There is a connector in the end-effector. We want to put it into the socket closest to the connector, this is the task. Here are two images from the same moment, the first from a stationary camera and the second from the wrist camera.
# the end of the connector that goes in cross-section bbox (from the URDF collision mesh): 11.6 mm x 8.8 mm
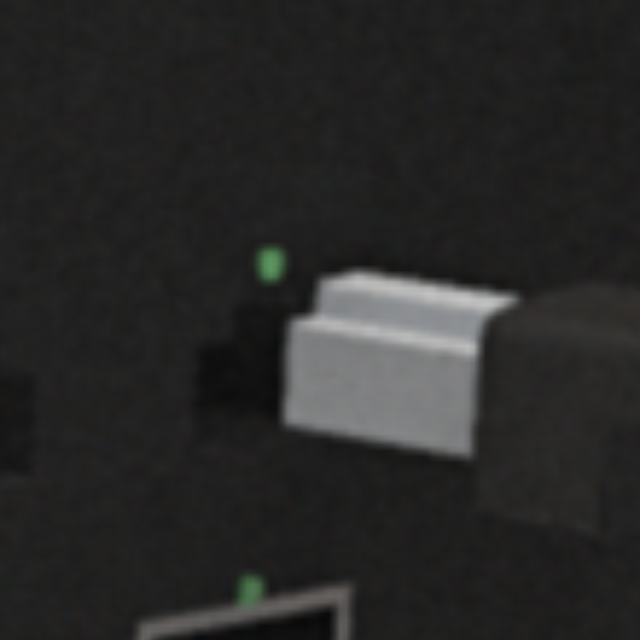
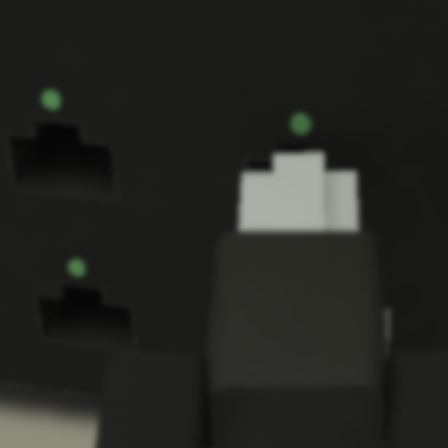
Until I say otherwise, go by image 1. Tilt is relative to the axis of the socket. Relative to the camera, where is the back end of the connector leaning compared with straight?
Away from the camera
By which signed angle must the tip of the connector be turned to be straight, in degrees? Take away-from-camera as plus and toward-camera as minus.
+11°
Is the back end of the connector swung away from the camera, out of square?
Yes
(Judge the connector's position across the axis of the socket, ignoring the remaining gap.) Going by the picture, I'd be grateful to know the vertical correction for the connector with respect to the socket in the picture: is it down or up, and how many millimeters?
Down, 3.0 mm
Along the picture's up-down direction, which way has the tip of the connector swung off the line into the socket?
Downward
